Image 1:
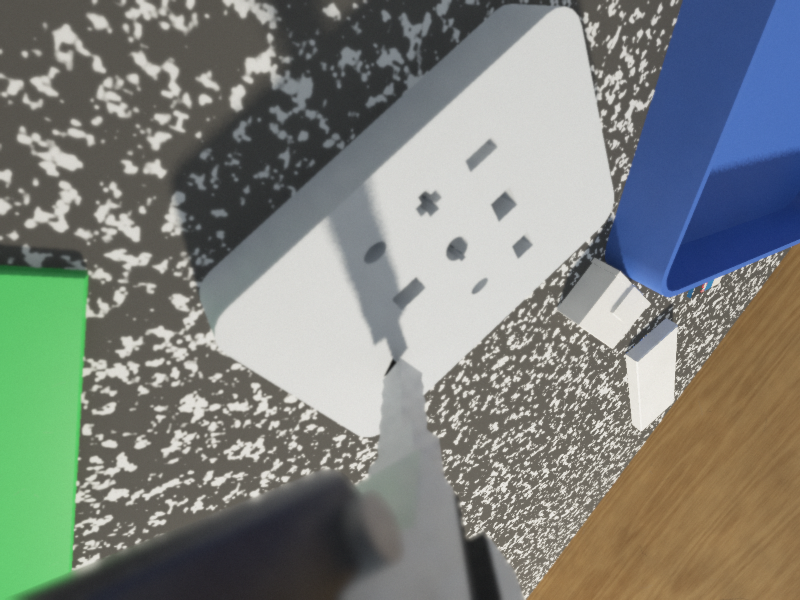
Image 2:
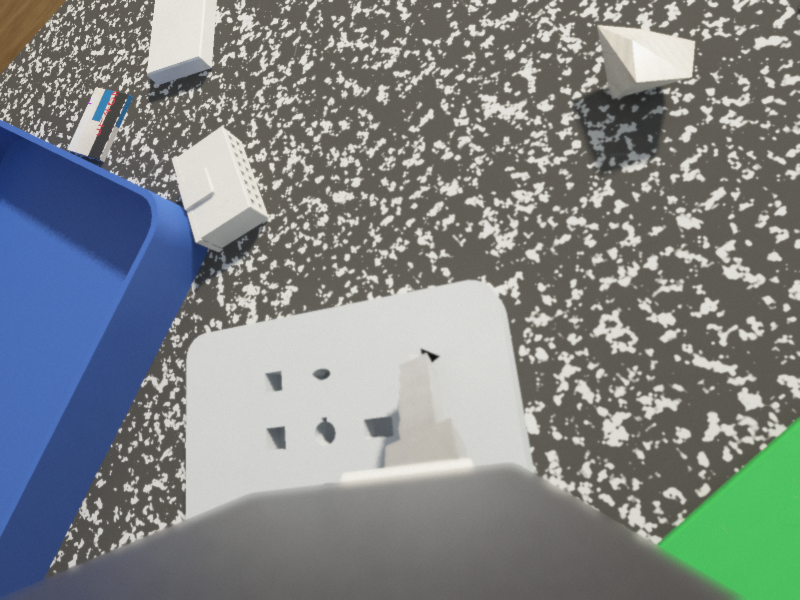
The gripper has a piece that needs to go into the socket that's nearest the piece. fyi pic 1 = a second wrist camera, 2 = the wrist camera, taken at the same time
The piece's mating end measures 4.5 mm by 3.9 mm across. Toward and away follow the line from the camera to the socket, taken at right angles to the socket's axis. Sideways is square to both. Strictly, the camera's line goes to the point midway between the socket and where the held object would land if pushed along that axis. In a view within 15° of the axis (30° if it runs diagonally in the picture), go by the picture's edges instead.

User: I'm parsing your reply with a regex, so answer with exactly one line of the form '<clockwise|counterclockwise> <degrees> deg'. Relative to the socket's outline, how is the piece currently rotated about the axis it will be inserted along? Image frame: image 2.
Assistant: counterclockwise 15.2 deg
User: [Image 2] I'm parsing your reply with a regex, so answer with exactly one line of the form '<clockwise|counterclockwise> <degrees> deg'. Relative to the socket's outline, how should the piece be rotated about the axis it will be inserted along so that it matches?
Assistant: clockwise 15.2 deg
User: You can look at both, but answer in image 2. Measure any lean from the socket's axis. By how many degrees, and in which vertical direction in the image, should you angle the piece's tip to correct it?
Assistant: 22.6° down
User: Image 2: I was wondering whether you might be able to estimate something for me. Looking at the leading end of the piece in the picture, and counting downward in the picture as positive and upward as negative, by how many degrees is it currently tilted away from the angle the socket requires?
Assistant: -22.6°
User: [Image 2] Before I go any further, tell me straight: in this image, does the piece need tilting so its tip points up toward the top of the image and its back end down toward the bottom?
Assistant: No
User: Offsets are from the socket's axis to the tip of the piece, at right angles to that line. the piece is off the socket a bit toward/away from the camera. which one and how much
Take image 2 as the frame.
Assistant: away, 2.3 mm
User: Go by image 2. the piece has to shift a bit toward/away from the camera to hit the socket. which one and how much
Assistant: toward, 2.3 mm
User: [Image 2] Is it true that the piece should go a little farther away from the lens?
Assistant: No
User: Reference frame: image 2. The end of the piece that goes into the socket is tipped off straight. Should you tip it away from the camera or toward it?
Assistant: toward
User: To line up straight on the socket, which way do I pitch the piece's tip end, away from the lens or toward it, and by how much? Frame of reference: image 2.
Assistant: Toward the lens, 26.8°
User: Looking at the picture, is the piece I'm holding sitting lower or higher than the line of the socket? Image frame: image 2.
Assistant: lower
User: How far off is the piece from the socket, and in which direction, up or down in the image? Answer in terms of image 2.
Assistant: 0.8 mm down
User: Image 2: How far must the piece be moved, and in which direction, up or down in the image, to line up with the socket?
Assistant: 0.8 mm up
